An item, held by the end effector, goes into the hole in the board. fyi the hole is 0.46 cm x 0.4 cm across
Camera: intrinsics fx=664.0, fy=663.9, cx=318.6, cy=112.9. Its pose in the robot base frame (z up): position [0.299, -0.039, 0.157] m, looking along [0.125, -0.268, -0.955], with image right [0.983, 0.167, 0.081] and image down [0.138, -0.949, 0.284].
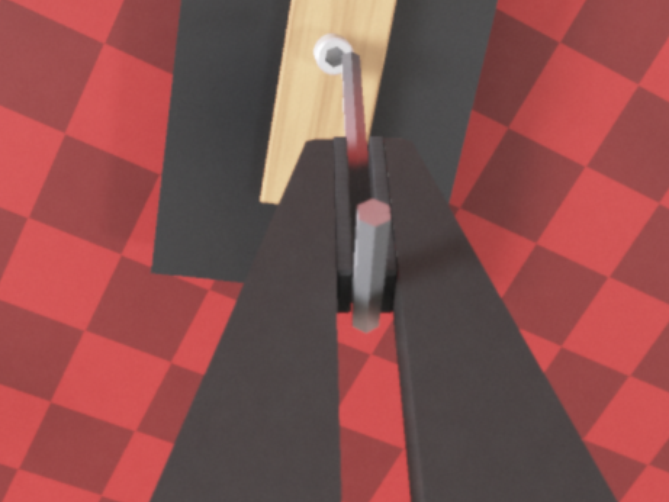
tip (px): (350, 58)
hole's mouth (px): (335, 57)
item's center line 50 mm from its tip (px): (363, 273)
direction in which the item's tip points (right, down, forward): [0.00, -0.65, 0.76]

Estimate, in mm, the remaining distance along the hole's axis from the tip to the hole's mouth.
Can't tell exactly from nearly end-on: roughly 0 to 13 mm. A side view would settle it.
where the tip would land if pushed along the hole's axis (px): (345, 50)

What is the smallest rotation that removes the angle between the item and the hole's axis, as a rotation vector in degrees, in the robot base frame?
[-25, 0, 0]

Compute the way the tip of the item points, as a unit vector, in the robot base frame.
[0.00, 0.42, -0.91]

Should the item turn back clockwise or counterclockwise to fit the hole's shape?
clockwise

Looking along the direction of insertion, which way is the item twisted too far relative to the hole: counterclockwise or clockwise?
counterclockwise

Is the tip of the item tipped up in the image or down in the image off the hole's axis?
up

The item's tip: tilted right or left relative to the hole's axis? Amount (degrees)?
right, 4°

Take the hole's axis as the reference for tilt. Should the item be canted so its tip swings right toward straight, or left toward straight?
Left

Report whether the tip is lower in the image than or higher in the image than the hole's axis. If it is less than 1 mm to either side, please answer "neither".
higher

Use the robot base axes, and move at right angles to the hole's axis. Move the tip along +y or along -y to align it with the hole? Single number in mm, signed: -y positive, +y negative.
1.6
